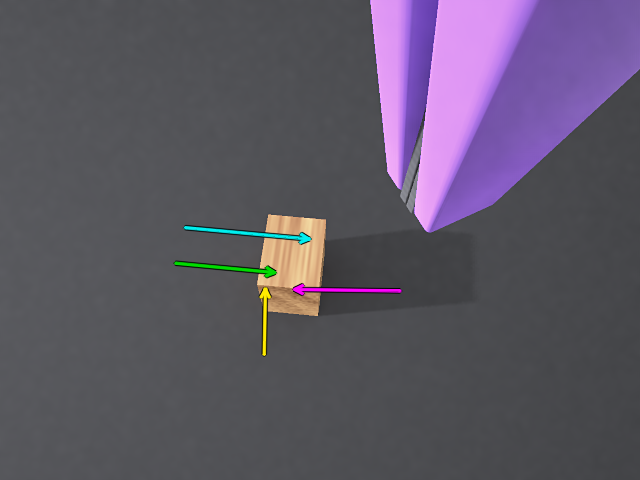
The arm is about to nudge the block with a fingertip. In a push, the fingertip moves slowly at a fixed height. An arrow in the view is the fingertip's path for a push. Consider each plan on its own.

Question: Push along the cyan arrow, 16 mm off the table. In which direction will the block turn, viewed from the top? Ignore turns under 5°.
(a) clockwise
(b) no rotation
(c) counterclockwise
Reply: a

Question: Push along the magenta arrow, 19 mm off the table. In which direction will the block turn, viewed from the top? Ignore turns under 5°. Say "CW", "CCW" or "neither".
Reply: CW
